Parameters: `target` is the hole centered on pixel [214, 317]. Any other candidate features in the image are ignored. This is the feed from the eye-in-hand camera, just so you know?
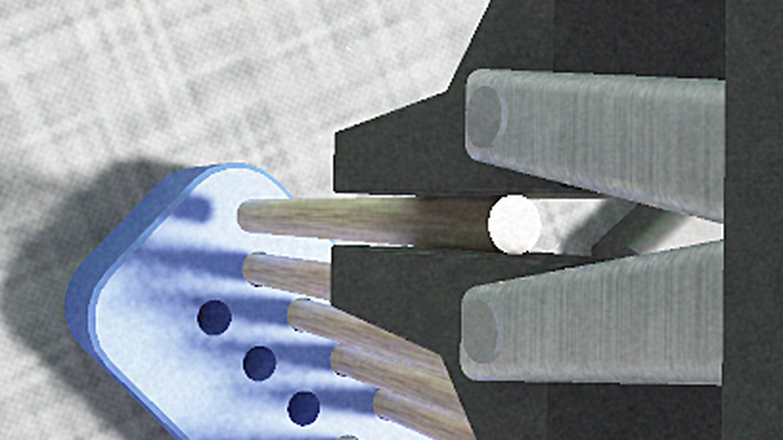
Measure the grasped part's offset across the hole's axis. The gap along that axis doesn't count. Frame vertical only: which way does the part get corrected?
Toward the bottom
